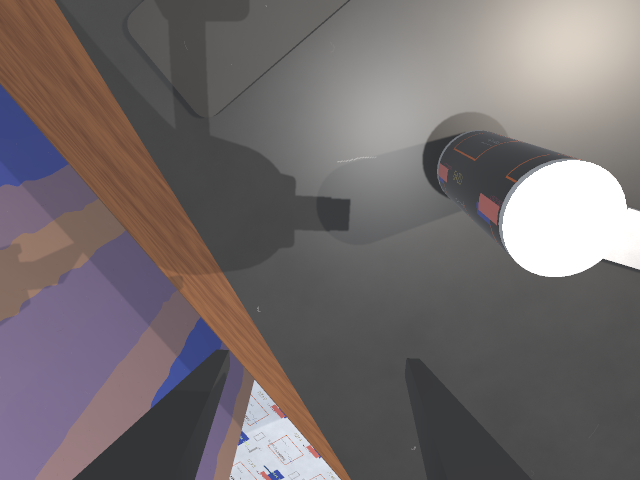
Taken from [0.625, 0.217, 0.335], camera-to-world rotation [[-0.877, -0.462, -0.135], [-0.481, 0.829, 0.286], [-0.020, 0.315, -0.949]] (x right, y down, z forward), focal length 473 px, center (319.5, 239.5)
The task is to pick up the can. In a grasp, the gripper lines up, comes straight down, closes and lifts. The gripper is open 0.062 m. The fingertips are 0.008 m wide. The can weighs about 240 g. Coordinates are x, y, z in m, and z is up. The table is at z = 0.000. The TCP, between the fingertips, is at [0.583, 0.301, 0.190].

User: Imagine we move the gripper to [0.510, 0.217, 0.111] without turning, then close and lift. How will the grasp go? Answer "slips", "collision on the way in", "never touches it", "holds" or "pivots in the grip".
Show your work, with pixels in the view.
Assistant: Open fingertips: [473, 199] and [602, 205]
Their height above the table: 0.111 m
Way in: clear.
The fingers overlap it by 0.023 m from their tips.
Width at the pads: 0.052 m
Once gripped, the pads press on it head-on.
Weight: about 240 g
Center of mass: [508, 188], 0.002 m horizontally from the middle of where it's gripped
The pads can hold that.
Answer: holds

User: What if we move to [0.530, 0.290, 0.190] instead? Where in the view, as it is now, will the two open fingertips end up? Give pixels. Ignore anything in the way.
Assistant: [376, 398] and [547, 406]

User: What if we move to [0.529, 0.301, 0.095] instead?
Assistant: [351, 305] and [462, 310]

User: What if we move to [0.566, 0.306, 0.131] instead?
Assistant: [282, 314] and [412, 319]

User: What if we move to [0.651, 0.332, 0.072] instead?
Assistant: [143, 239] and [248, 243]

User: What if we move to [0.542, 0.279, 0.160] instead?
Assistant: [356, 319] and [507, 325]

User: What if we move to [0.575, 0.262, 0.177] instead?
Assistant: [305, 264] and [477, 272]

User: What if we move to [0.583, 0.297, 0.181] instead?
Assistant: [238, 337] and [406, 345]
